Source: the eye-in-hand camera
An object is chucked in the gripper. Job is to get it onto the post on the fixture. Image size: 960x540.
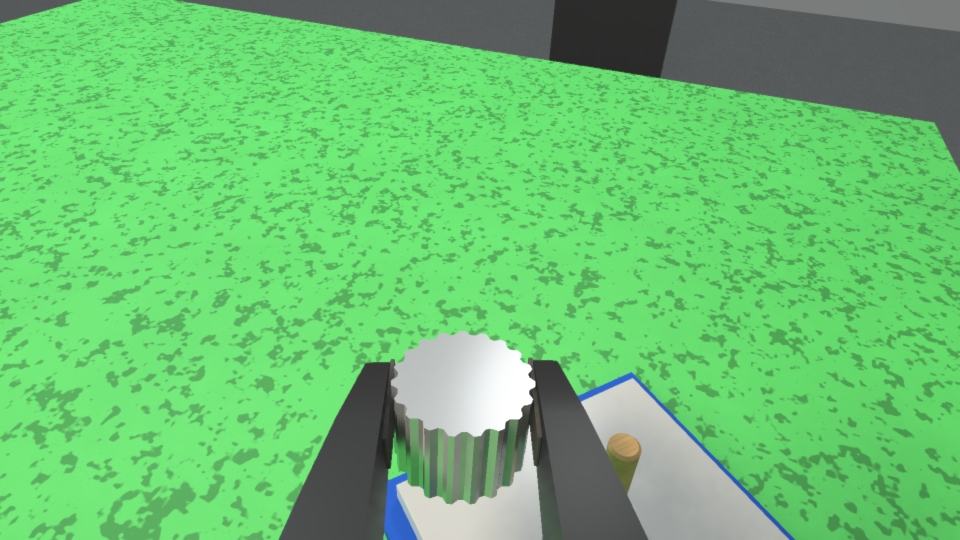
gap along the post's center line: 0.001 m
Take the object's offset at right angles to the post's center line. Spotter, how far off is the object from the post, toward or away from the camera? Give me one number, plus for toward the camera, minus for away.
+9 mm
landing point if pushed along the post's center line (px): (460, 449)
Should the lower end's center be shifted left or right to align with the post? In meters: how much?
right, 0.034 m
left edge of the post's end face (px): (611, 442)
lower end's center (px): (460, 446)
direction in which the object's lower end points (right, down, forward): [-0.05, 0.81, 0.58]
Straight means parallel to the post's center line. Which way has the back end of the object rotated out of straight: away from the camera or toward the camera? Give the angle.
Away from the camera, 2.8°
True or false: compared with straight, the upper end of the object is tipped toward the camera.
False
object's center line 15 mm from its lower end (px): (462, 396)
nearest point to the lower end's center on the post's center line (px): (626, 442)
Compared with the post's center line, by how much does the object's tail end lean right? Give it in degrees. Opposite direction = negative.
0.5
